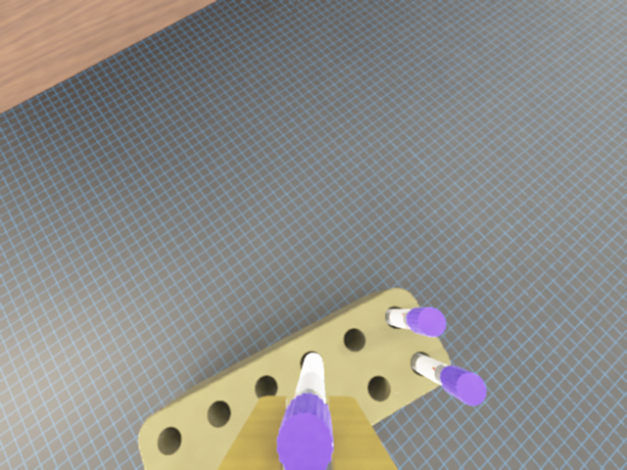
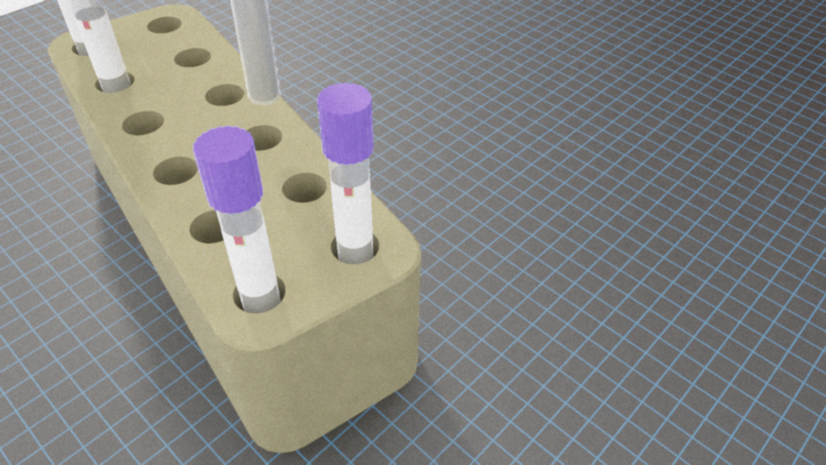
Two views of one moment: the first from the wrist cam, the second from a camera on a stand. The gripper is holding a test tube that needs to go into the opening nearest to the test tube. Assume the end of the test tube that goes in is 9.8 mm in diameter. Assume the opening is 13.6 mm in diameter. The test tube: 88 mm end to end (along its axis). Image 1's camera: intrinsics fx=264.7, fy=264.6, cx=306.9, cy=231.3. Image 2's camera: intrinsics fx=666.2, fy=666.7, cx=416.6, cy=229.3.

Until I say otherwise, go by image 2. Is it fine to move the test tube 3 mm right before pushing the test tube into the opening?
No. That move goes the wrong way. Swing the test tube's back end 2° closer to the camera, pivoting on its leading end. Shift the test tube 3 mm left. Then slide it straight in.
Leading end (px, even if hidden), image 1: (313, 362)
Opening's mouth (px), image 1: (311, 363)
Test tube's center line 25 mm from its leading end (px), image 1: (312, 374)
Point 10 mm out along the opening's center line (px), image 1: (311, 367)
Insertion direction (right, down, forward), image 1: [0.00, 0.27, 0.96]
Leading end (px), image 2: (264, 97)
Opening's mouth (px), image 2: (261, 137)
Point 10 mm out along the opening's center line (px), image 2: (256, 112)
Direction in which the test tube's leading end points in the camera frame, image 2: [-0.02, 0.73, 0.69]
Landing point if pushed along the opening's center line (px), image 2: (272, 138)
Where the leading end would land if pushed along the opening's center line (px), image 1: (313, 357)
